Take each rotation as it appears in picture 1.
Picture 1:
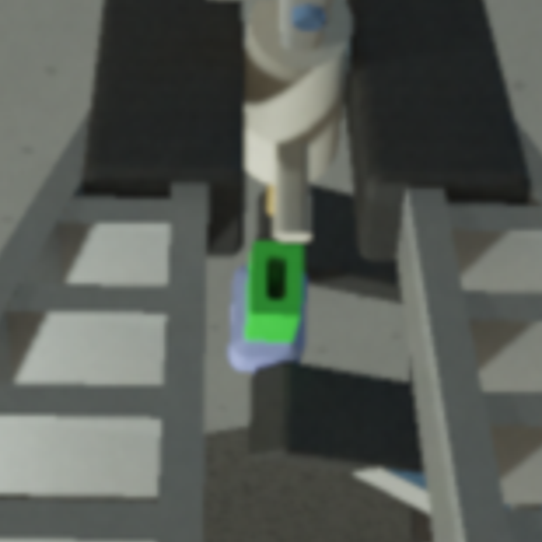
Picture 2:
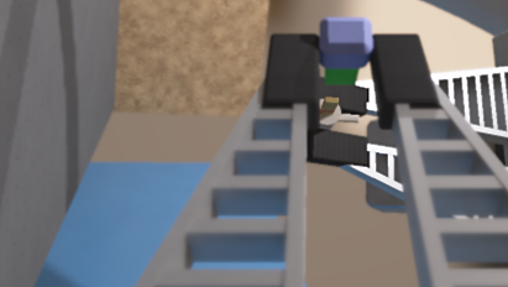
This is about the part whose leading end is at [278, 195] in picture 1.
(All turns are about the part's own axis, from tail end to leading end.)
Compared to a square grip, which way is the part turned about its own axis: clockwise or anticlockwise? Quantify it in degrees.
0 degrees
